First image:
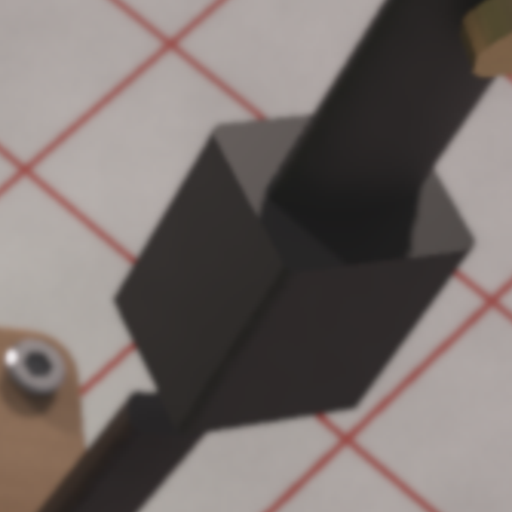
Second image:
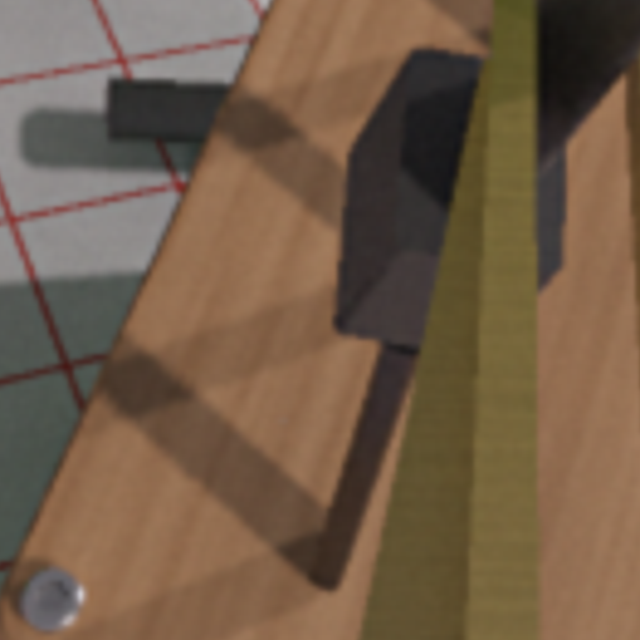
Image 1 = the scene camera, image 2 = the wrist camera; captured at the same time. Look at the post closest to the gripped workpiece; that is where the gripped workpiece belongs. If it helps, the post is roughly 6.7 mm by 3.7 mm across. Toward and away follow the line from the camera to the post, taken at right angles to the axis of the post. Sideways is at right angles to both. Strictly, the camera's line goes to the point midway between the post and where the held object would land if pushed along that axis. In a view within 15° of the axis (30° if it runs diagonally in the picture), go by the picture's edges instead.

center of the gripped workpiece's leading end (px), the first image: (234, 353)
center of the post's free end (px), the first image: (168, 414)
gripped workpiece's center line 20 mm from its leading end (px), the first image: (348, 180)
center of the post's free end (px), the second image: (412, 316)
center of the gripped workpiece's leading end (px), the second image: (416, 248)
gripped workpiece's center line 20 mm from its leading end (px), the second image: (487, 153)
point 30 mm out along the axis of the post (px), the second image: (465, 155)
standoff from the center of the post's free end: 12.5 mm
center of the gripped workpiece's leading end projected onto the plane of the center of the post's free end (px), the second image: (397, 310)
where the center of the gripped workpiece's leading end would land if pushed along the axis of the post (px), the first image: (170, 430)
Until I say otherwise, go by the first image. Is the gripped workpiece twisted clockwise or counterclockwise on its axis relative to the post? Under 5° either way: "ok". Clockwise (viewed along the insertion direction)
counterclockwise
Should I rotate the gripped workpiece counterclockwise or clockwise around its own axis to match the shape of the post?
clockwise
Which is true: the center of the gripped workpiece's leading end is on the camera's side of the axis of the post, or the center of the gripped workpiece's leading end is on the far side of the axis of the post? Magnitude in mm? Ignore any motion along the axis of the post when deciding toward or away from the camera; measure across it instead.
1.0 mm to the camera's side
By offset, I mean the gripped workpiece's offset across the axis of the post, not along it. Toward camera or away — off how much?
1.0 mm toward the camera.
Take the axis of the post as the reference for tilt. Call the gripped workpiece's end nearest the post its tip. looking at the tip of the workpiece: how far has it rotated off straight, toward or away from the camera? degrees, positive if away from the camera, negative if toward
-7°
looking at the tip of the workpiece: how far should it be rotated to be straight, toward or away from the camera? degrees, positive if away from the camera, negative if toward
+7°
